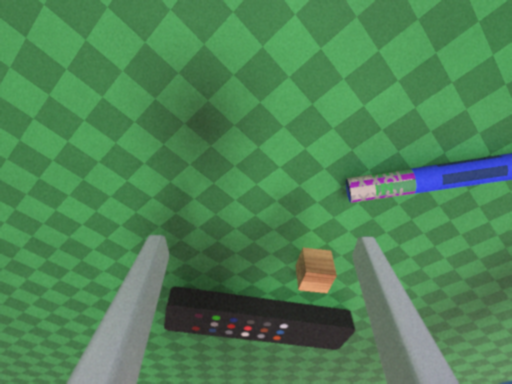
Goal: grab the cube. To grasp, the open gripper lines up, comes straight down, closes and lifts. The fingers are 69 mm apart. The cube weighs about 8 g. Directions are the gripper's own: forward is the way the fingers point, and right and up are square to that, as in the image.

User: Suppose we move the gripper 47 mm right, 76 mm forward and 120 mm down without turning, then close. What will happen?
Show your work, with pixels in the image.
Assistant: Open fingertips: (273, 272) and (359, 272)
Their height above the table: 13 mm
Way in: clear.
The fingers overlap it by 11 mm from their tips.
Width at the pads: 25 mm
Once gripped, the pads press on it about 5° from head-on.
Weight: about 8 g
Center of mass: (314, 270), 2 mm horizontally from the middle of where it's gripped
The pads can hold that.
Answer: It's held firmly, and lifts cleanly.
